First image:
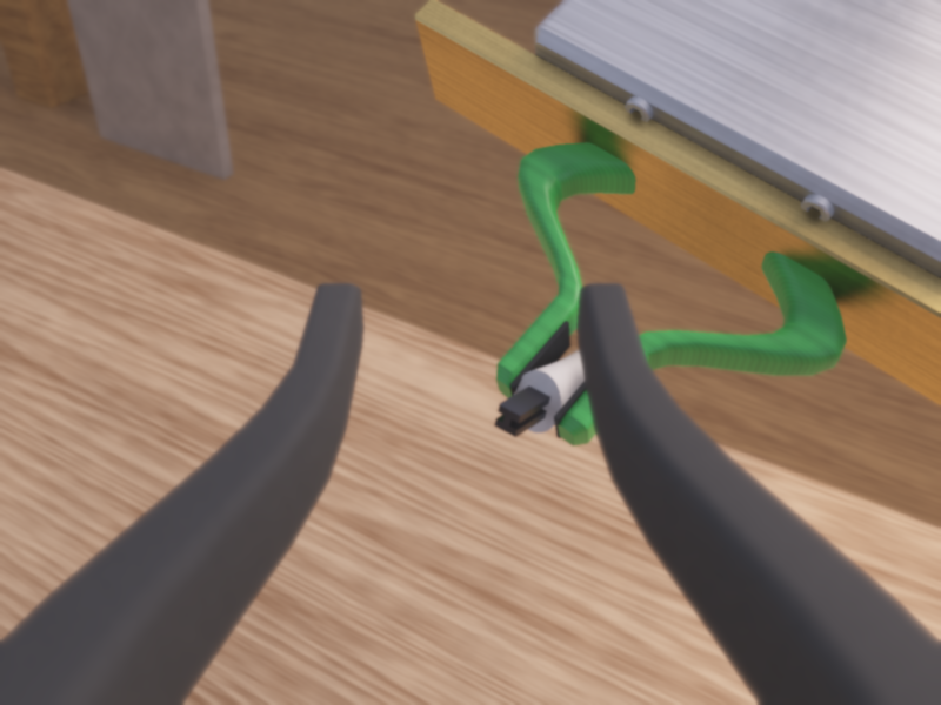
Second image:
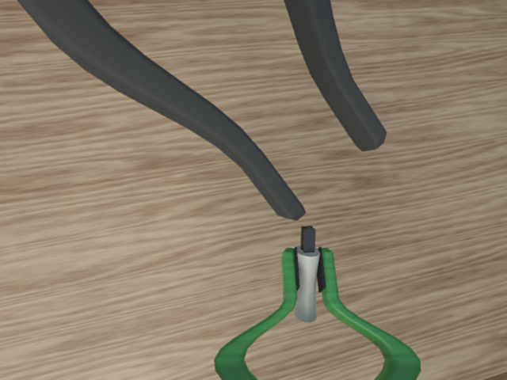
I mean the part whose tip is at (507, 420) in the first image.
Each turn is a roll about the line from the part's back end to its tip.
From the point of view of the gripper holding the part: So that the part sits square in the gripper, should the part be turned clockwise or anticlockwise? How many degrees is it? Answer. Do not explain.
anticlockwise, 10.1°
